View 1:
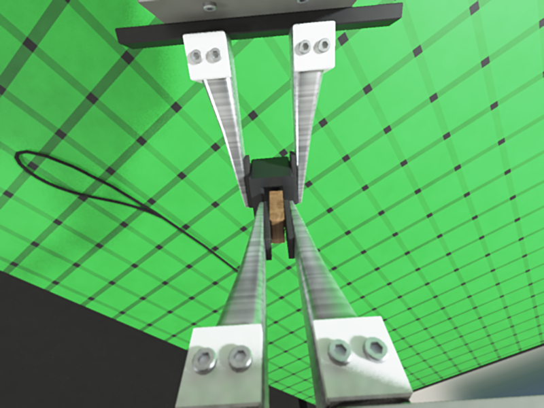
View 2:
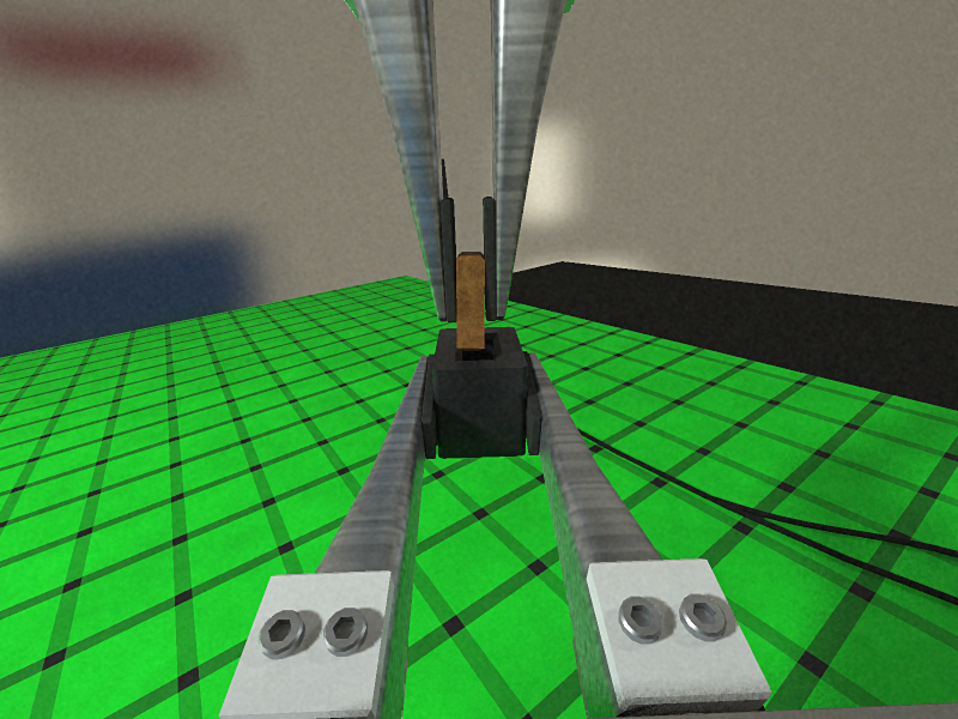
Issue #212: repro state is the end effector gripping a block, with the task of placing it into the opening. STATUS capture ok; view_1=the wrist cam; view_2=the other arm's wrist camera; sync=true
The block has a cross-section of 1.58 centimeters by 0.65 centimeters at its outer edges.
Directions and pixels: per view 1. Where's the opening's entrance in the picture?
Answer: (273, 203)
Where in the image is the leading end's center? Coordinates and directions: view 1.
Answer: (276, 202)
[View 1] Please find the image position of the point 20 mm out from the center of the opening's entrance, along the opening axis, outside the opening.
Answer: (274, 227)
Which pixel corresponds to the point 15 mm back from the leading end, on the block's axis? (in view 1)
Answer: (277, 221)
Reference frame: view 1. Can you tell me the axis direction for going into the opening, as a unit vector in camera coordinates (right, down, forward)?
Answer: [-0.03, -0.57, 0.82]
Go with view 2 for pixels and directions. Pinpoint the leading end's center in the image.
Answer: (470, 342)
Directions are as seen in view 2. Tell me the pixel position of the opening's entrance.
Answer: (478, 345)
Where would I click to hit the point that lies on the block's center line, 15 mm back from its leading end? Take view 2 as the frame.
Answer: (470, 284)
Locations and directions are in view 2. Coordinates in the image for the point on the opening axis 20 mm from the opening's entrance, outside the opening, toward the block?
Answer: (476, 269)
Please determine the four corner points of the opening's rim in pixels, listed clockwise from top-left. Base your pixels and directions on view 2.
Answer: (462, 335), (492, 334), (496, 357), (461, 358)
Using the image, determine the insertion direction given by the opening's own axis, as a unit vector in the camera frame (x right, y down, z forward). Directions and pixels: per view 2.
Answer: [0.02, 0.93, 0.37]
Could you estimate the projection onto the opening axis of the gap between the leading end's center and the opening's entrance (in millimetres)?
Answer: 1.3
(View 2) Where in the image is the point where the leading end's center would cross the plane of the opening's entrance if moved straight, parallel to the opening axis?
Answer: (471, 347)
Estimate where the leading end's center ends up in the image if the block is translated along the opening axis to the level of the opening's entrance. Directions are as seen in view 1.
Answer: (276, 200)
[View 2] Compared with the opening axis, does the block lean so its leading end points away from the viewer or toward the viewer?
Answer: toward
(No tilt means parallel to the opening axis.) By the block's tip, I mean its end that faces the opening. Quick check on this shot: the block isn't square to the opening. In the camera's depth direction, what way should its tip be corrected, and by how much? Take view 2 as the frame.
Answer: Away from the camera, 3°
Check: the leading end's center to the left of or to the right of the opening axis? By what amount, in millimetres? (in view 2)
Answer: 1.9 mm left
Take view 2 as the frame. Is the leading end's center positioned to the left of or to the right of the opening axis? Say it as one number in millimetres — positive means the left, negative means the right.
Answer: 1.9
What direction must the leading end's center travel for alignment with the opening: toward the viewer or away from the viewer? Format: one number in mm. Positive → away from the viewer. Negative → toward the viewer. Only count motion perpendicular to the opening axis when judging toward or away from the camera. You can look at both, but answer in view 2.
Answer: 1.4
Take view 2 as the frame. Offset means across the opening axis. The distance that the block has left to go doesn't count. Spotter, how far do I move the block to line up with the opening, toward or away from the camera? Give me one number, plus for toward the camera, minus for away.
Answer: -1.4 mm
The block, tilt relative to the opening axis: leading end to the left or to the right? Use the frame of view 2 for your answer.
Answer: left
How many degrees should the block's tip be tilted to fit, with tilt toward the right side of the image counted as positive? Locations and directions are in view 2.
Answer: 2°
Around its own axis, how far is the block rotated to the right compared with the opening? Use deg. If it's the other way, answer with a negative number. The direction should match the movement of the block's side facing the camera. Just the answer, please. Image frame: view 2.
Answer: -1
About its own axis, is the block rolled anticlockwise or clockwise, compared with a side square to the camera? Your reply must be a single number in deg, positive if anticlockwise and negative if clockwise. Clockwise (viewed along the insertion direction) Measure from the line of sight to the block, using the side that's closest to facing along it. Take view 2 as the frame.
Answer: -1
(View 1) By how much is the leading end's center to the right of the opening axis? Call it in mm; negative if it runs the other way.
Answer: 1.9
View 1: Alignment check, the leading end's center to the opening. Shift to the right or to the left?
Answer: left
